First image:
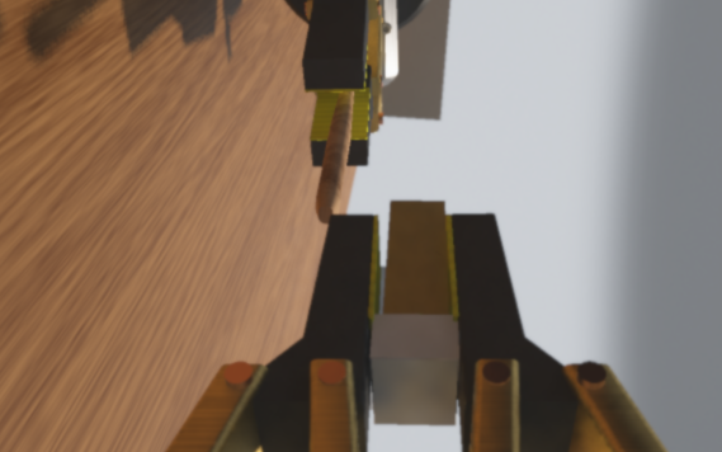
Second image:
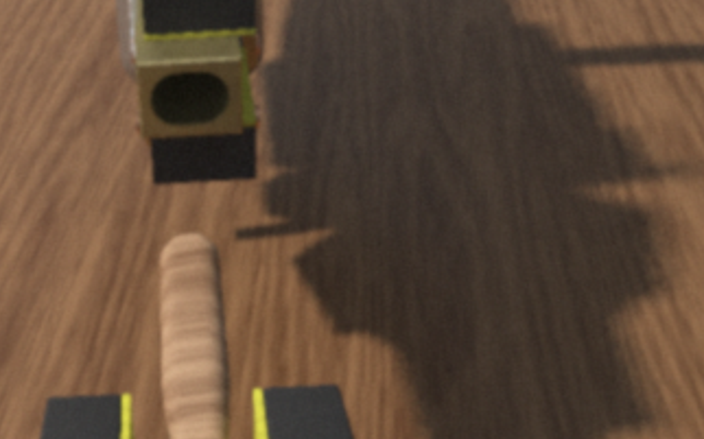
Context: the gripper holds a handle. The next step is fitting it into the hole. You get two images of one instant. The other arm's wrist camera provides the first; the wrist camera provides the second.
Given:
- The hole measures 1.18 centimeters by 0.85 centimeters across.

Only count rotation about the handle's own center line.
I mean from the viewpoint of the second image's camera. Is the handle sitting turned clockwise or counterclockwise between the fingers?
Counterclockwise
